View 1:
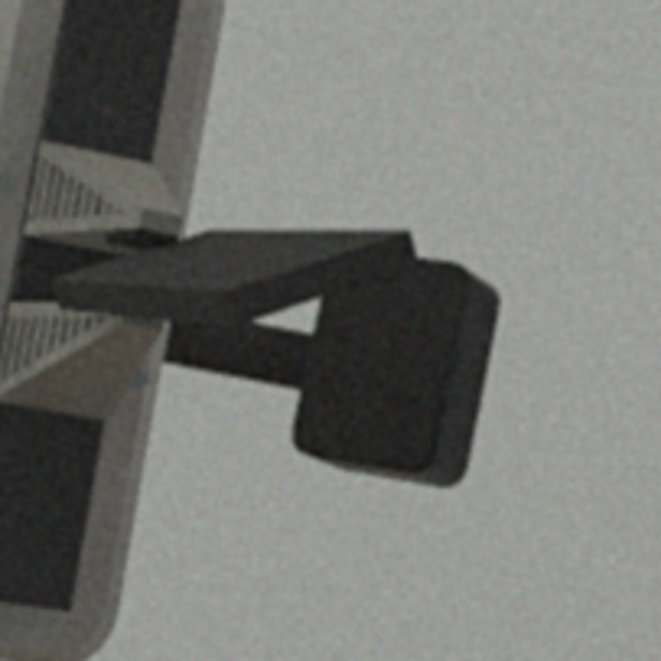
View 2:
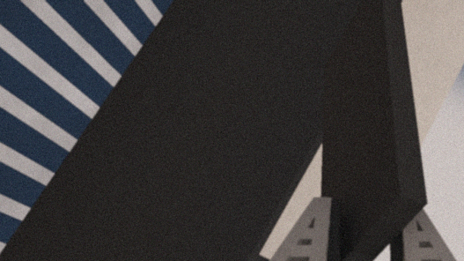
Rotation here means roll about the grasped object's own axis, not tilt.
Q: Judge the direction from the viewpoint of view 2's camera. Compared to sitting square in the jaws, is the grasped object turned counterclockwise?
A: no

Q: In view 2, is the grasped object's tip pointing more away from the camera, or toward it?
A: away

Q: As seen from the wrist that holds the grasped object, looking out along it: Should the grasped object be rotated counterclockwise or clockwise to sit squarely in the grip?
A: counterclockwise

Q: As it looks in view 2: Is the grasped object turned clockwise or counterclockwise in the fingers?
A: clockwise
